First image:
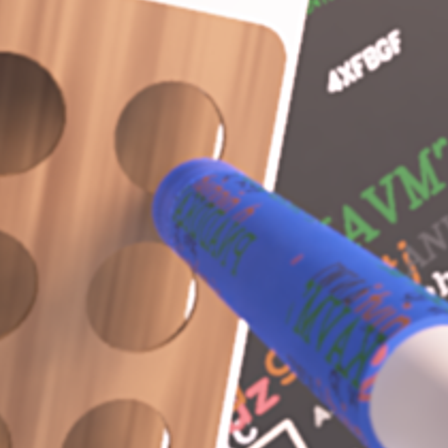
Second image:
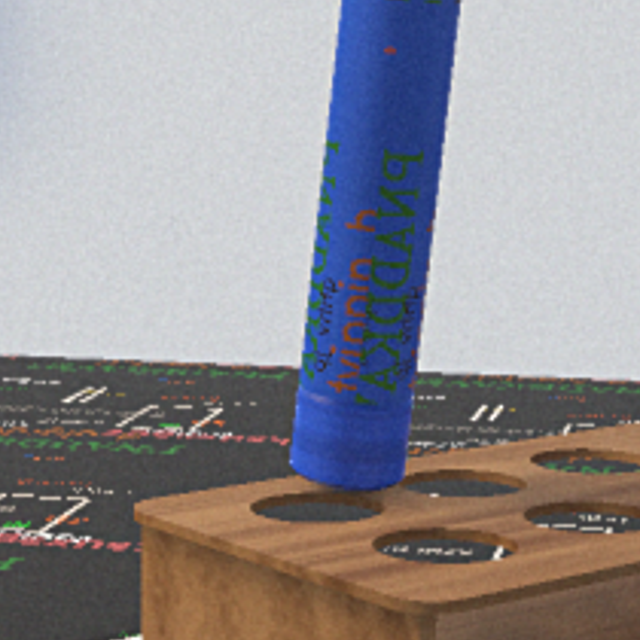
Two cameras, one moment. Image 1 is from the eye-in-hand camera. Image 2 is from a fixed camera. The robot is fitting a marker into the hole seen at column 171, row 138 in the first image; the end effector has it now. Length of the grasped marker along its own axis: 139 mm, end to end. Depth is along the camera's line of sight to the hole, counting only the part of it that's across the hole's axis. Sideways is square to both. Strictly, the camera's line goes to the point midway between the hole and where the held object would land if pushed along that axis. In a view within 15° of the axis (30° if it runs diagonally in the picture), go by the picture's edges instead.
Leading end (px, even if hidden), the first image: (201, 206)
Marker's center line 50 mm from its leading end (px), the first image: (291, 278)
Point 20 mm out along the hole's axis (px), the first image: (216, 157)
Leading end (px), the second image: (346, 474)
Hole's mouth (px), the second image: (317, 507)
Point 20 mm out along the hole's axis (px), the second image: (317, 374)
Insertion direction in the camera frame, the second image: [0.00, 1.00, 0.07]
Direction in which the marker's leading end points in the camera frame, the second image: [-0.11, 0.98, 0.16]
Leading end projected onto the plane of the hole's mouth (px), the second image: (346, 490)
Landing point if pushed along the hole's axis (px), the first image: (196, 204)
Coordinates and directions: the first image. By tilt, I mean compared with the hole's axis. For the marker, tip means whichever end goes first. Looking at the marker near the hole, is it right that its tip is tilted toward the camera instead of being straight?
No
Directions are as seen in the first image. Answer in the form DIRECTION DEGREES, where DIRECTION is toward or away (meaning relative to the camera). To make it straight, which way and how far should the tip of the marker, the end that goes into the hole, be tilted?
toward 7
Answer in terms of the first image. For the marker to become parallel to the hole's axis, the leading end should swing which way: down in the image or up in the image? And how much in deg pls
Down, 4°
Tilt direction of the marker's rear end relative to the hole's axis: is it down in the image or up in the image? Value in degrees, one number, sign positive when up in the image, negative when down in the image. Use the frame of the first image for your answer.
-4
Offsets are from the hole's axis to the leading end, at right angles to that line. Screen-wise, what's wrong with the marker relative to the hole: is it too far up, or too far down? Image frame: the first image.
It's too far down on the screen.
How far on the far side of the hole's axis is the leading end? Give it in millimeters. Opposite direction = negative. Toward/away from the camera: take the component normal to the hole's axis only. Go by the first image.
9.5
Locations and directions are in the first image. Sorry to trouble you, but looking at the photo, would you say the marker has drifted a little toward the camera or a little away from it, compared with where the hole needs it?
away
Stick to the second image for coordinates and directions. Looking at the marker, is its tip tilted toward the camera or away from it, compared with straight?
away
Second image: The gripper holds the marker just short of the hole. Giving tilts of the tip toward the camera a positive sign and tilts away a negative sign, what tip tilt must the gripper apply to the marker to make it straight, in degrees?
+5°
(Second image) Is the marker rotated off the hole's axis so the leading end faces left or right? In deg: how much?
Left, 6°
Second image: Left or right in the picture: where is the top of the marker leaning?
Right
